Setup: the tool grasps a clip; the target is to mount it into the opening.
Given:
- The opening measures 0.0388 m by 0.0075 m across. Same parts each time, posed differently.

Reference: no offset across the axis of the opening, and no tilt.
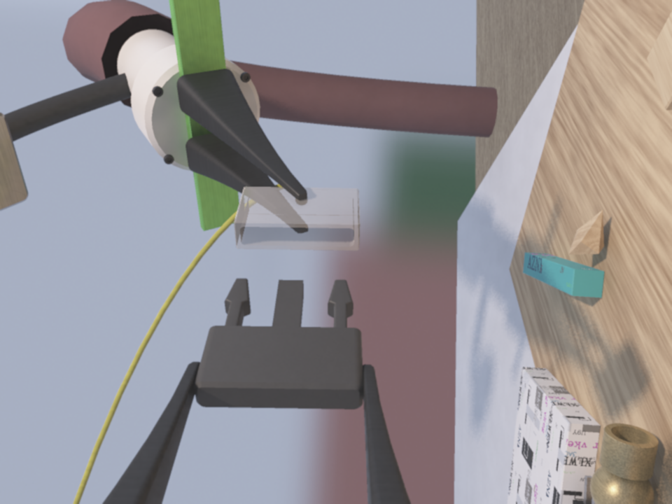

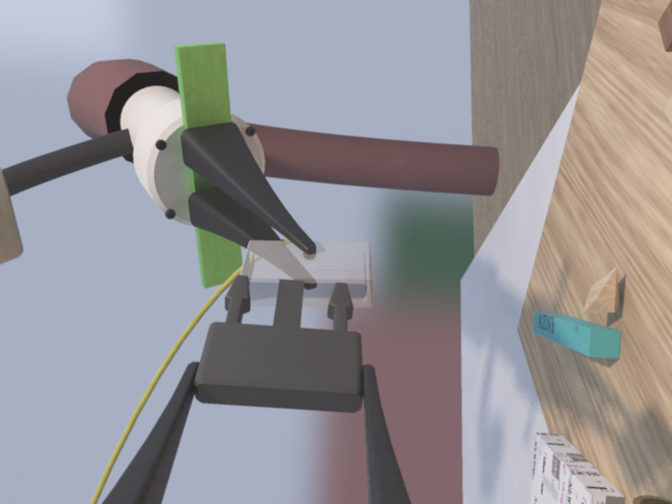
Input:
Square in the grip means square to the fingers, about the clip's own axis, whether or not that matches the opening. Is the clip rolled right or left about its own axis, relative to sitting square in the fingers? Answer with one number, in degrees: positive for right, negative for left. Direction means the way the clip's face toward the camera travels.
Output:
4
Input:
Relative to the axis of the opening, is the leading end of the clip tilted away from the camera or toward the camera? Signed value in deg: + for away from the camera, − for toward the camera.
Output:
-6
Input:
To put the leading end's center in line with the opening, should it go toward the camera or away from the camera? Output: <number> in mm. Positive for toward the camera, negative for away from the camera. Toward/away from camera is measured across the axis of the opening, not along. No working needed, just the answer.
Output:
-7
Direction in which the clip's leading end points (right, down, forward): [0.01, -0.56, 0.83]
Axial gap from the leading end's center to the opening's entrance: 8 mm

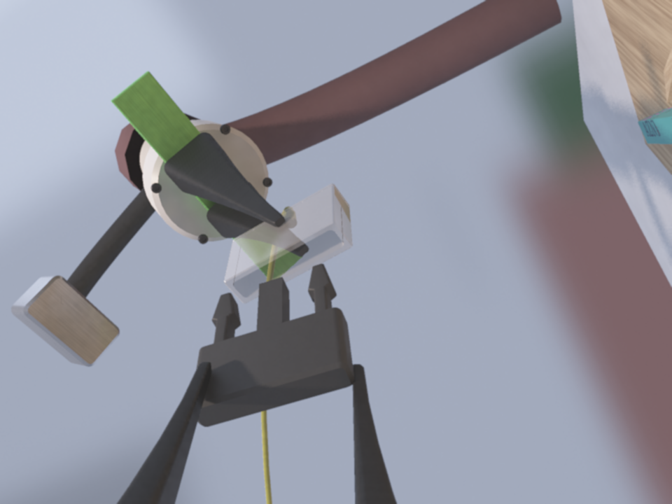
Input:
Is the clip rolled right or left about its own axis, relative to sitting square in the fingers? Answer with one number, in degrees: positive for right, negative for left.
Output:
-19
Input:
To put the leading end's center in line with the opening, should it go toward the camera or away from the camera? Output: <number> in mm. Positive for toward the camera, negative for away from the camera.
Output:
1
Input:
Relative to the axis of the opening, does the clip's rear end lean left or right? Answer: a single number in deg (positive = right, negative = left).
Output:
3
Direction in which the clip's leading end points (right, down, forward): [-0.07, -0.56, 0.82]
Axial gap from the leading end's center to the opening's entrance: 10 mm

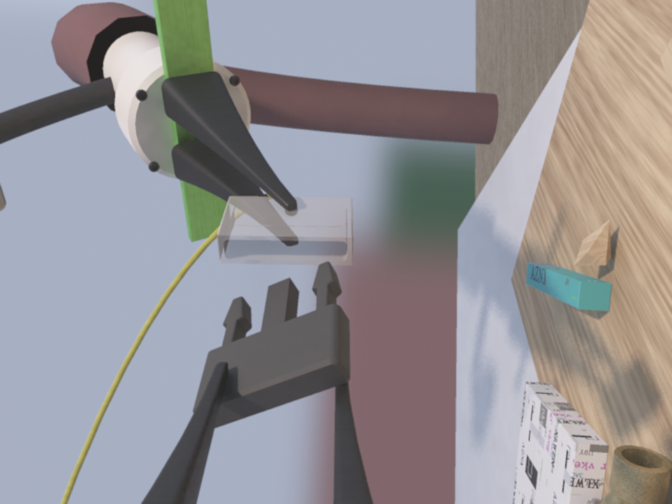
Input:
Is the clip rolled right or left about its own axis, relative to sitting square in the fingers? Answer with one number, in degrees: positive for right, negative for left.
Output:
-27
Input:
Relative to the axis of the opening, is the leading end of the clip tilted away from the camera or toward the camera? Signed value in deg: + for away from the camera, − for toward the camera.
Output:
0
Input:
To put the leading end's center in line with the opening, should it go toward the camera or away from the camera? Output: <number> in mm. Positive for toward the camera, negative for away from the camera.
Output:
6
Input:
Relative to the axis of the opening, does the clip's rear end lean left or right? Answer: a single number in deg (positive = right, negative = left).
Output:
0
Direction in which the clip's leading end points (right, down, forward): [0.01, -0.55, 0.83]
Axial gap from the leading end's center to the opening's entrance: 12 mm

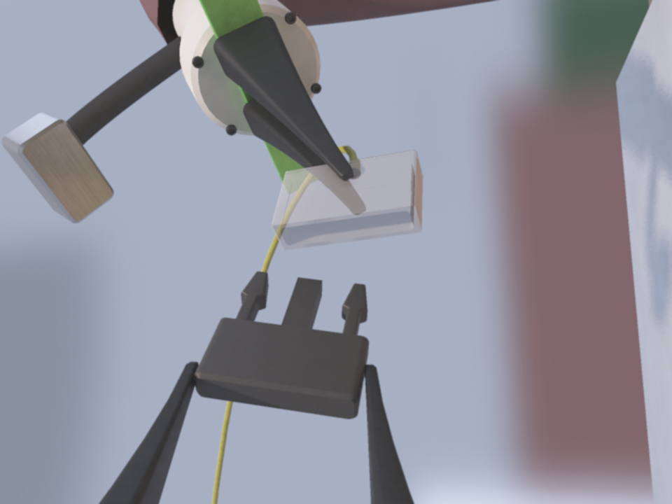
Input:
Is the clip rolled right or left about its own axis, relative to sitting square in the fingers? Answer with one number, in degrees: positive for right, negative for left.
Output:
1
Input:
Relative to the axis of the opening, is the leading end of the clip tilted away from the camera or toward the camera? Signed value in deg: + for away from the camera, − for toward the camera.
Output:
10
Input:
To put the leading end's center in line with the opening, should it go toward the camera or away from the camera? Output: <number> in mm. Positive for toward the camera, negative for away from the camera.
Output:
19
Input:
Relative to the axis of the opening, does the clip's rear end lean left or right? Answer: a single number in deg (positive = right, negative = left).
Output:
-4
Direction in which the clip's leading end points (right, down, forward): [0.16, -0.58, 0.80]
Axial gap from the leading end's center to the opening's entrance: 7 mm

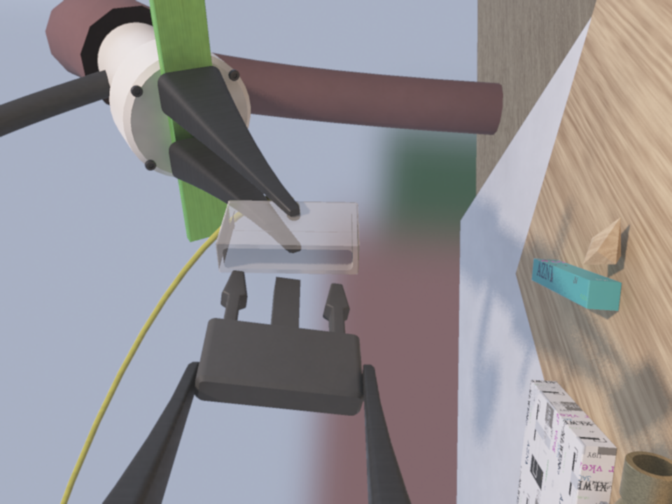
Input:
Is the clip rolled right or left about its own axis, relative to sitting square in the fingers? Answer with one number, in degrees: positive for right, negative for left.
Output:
10
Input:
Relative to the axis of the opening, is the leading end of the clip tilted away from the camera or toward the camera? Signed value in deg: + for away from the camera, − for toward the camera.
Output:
0
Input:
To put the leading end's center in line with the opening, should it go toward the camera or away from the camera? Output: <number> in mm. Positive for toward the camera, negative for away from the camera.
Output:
7
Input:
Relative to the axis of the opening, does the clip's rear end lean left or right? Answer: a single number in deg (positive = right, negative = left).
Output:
2
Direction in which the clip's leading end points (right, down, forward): [-0.03, -0.58, 0.81]
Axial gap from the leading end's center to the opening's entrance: 3 mm

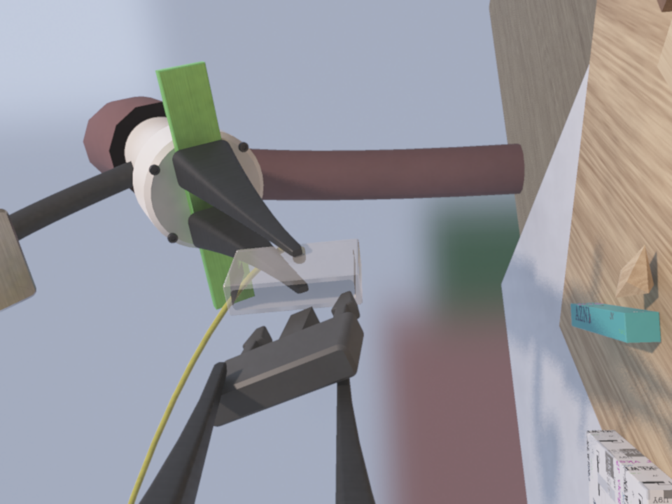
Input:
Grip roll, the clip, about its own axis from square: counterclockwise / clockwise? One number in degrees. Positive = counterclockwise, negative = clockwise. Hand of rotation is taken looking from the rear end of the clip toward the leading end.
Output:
26
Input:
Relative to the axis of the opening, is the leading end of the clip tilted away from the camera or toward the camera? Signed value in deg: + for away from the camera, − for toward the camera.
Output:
9
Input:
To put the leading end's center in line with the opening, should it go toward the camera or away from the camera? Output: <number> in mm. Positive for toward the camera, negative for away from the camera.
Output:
6
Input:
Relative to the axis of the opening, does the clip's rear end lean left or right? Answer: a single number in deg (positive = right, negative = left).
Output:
-7
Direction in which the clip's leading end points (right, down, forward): [0.12, -0.27, 0.95]
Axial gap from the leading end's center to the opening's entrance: 3 mm

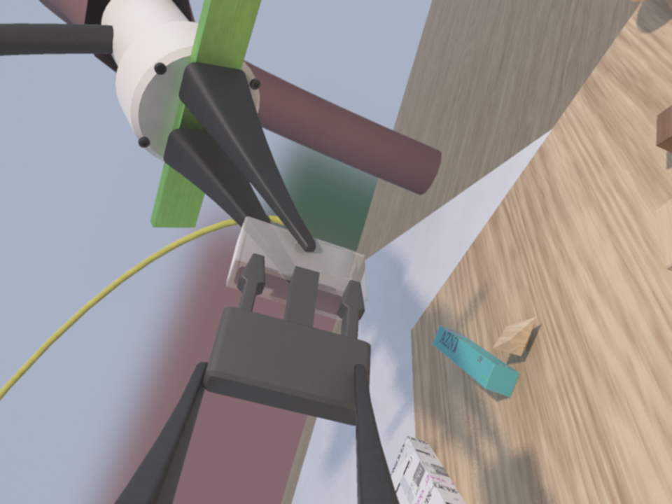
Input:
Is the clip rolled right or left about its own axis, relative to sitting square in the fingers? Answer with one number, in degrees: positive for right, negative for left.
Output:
17
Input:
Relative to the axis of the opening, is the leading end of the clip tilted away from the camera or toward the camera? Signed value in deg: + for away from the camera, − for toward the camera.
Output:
-9
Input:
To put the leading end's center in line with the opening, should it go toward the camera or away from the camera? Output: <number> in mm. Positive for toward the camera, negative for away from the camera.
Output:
-8
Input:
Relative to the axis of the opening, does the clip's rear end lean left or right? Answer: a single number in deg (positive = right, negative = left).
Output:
-3
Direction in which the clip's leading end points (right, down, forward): [0.07, -0.67, 0.74]
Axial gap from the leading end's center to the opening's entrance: 1 mm
